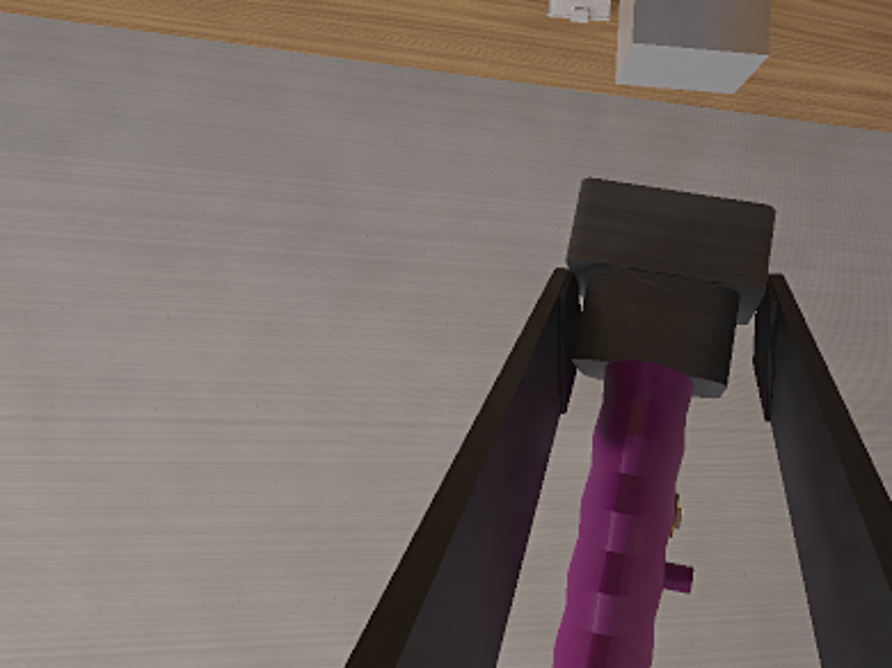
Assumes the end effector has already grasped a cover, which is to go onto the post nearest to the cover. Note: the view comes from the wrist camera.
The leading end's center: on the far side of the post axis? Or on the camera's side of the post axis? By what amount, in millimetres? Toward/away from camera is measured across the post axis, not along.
1.8 mm to the camera's side

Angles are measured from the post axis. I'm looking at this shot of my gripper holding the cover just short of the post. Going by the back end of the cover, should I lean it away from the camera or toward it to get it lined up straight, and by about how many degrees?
Away from the camera, 9°

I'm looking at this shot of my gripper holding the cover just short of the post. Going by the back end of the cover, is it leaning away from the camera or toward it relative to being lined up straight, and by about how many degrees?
Toward the camera, 9°

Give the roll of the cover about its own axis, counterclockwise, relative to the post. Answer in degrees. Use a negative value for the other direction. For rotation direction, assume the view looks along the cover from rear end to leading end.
11

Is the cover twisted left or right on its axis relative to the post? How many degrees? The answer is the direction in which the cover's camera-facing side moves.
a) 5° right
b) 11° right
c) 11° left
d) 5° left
c

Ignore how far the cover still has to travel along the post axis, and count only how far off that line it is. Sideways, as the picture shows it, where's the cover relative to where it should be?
Too far left

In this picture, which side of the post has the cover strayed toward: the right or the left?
It has strayed toward the left.

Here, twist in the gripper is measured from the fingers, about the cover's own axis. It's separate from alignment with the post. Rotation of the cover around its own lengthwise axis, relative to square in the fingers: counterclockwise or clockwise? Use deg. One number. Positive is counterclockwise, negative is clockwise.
0

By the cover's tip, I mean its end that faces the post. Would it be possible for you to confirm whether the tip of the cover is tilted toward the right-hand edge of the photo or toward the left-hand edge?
It is tilted toward the right-hand edge.

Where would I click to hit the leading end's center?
(676, 219)

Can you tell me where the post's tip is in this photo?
(687, 70)

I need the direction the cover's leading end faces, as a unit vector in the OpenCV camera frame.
[0.18, -0.95, 0.27]

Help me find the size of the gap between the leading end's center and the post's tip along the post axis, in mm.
26.7

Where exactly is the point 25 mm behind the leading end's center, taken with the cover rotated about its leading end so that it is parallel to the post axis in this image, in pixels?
(670, 368)

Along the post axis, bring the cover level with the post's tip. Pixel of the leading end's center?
(682, 67)
